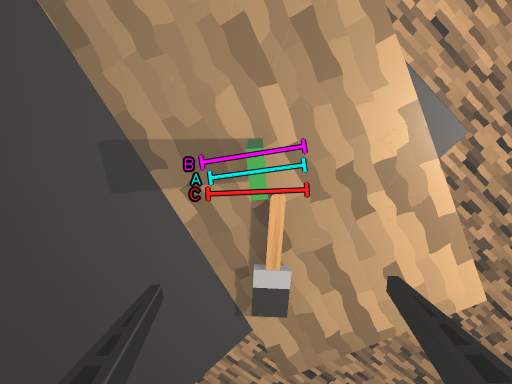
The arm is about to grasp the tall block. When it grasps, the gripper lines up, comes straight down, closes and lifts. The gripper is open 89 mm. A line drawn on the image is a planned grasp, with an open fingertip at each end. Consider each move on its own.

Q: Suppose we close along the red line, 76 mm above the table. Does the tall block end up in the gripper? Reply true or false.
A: false

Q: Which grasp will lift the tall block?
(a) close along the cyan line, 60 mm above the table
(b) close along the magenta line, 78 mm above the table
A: (a)
